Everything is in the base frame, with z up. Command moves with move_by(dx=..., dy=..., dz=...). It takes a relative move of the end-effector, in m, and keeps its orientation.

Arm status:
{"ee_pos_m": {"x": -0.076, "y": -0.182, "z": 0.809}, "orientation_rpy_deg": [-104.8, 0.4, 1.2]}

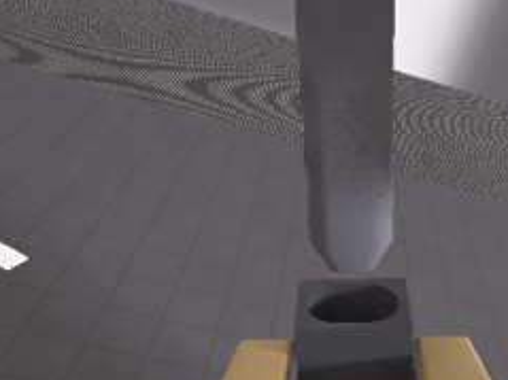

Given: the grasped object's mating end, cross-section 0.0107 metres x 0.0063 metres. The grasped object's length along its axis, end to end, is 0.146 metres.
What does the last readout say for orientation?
[-104.8, 0.4, 1.2]

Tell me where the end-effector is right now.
{"x": -0.076, "y": -0.182, "z": 0.809}

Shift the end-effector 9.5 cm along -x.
move_by(dx=-0.095, dy=0.000, dz=0.000)
